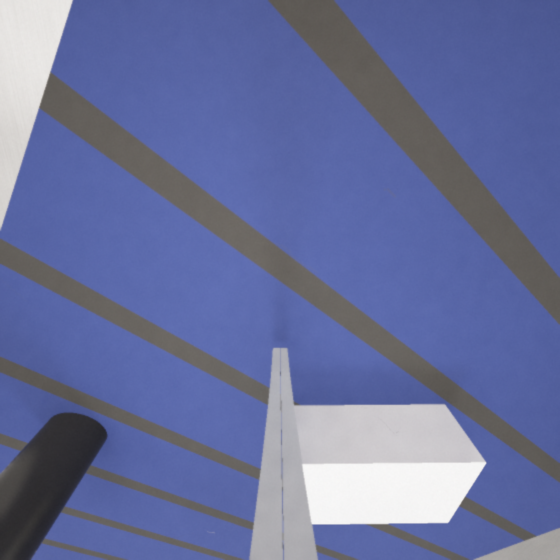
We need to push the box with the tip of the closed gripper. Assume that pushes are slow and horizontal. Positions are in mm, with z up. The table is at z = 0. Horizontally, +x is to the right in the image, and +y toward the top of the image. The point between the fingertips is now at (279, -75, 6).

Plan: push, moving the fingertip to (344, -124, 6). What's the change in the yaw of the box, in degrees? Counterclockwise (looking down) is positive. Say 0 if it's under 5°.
-18

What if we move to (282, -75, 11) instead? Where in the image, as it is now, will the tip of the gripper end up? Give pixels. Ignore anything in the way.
(287, 363)

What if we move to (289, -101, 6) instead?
(301, 399)

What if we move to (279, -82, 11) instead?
(280, 376)
